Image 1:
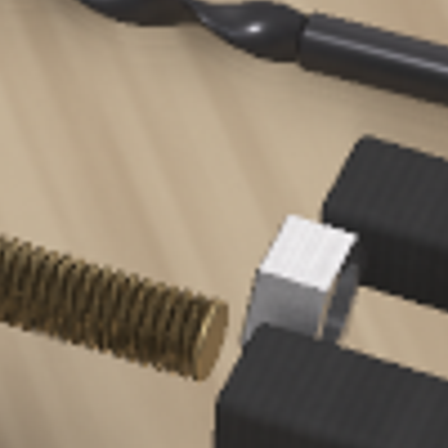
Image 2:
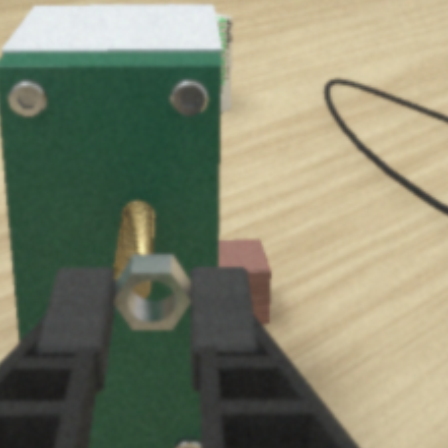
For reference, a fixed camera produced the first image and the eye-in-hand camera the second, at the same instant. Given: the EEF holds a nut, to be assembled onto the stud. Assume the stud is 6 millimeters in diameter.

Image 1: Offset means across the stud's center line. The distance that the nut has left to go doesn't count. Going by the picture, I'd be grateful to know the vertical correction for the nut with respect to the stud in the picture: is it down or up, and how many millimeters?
Down, 4 mm
